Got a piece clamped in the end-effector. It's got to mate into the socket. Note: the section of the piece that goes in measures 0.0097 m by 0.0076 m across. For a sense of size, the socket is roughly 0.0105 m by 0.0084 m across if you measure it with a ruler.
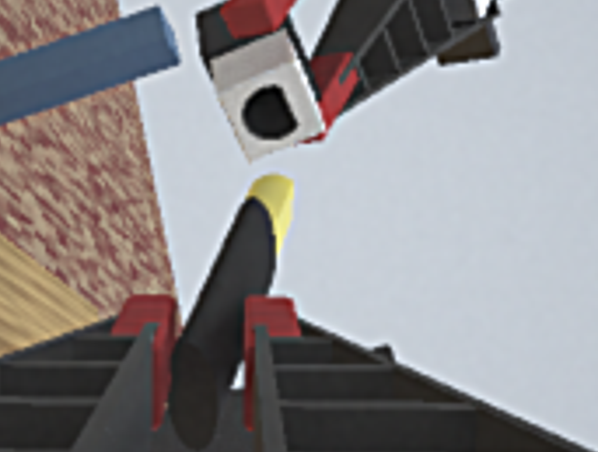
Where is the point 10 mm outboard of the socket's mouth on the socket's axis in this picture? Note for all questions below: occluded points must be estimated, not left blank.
(278, 137)
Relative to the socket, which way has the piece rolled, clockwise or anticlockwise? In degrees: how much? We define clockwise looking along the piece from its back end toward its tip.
Clockwise, 24°
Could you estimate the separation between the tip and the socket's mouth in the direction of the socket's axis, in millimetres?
21.2 mm
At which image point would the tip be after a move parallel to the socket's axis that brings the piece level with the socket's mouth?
(264, 138)
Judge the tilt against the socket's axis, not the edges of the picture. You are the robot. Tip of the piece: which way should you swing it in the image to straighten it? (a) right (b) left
b
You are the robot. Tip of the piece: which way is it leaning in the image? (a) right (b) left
a
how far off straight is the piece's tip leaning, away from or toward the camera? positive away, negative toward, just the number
-2°
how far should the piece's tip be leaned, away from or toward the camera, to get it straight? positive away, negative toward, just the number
+2°
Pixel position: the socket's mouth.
(272, 113)
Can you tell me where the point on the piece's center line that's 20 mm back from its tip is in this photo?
(245, 272)
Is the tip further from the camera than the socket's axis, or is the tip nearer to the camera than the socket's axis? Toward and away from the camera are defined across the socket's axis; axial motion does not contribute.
Further
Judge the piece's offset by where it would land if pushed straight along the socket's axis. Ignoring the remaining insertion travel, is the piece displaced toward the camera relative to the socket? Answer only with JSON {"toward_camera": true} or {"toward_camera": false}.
{"toward_camera": false}
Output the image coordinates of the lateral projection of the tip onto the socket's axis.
(286, 168)
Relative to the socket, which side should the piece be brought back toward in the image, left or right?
Right
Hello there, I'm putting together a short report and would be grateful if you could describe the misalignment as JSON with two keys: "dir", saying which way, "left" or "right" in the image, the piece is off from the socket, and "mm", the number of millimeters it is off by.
{"dir": "left", "mm": 2.6}
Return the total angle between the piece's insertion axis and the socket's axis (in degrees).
22°
